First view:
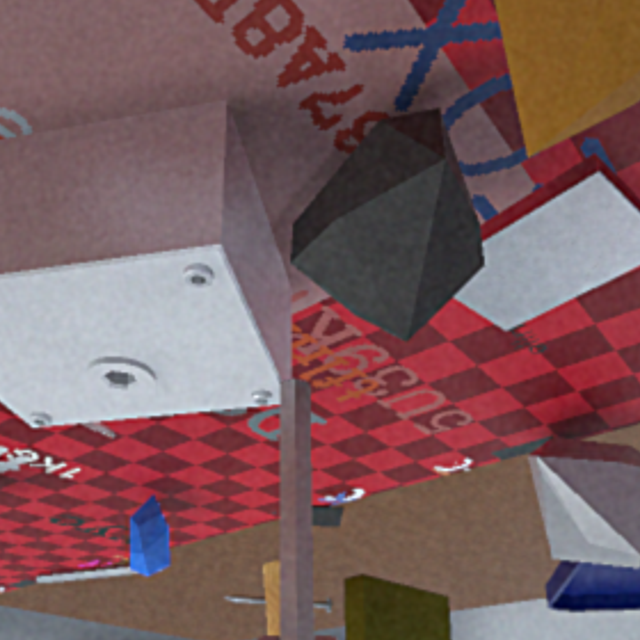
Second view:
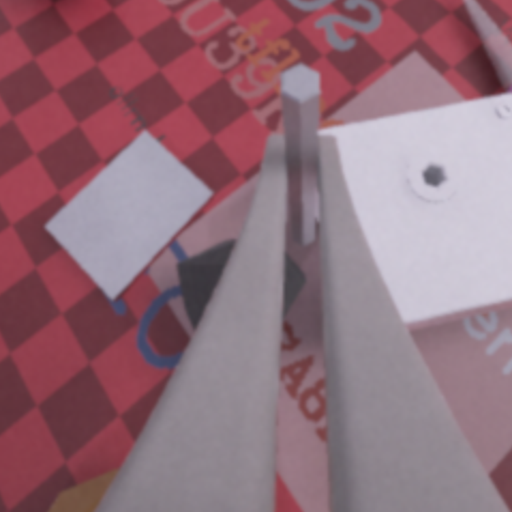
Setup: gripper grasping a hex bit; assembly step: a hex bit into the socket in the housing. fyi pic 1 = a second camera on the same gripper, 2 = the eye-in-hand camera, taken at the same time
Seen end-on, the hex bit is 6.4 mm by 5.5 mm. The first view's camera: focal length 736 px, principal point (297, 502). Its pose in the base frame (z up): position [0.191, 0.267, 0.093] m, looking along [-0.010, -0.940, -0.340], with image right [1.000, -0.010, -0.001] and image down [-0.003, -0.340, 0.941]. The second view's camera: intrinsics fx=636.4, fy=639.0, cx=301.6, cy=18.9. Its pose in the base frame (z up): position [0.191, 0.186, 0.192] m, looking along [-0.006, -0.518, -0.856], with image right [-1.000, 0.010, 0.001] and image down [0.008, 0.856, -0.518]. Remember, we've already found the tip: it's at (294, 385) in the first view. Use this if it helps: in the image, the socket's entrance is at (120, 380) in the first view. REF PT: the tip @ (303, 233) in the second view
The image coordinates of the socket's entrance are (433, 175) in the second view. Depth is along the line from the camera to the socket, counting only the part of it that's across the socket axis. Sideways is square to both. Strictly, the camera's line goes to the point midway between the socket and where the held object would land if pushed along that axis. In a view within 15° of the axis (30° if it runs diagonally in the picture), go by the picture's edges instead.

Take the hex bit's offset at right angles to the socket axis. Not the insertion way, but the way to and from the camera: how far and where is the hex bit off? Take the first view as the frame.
23.7 mm too close to the camera
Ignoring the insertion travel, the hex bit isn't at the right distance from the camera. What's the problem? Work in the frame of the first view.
It's too close to the camera.
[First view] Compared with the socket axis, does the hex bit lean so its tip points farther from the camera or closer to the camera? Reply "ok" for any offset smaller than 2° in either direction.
ok
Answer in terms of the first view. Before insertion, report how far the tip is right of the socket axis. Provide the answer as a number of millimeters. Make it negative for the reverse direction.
+33.7
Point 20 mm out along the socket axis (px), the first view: (112, 468)
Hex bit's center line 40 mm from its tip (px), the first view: (296, 603)
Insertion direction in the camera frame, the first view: [0.00, -0.94, 0.34]
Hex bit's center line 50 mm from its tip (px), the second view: (302, 164)
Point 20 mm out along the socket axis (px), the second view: (447, 151)
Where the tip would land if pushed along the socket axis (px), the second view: (303, 243)
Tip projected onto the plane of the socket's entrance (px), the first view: (295, 331)
